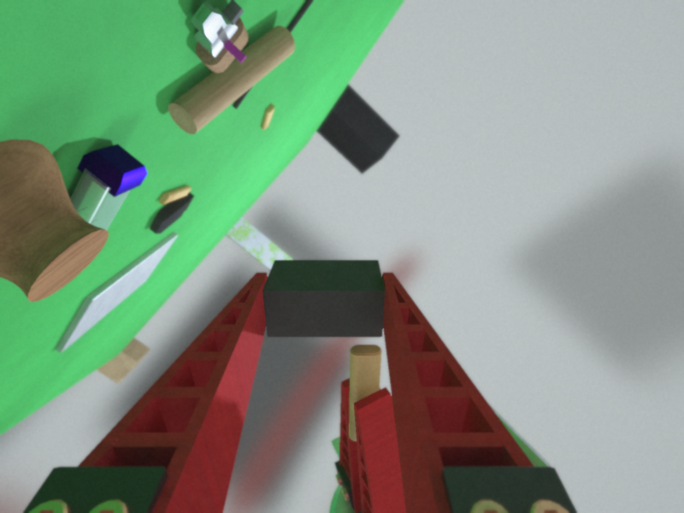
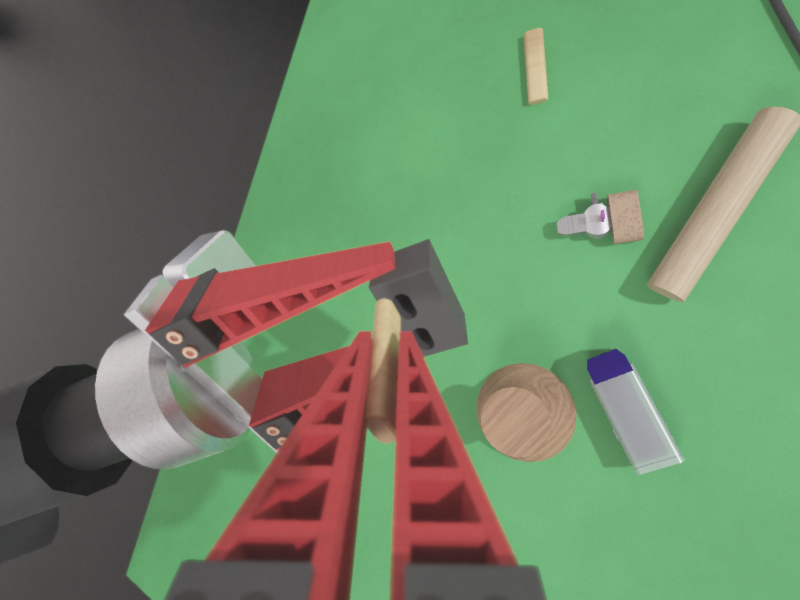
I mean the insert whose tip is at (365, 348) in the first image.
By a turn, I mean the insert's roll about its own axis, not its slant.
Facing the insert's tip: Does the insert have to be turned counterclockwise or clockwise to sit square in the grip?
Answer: counterclockwise
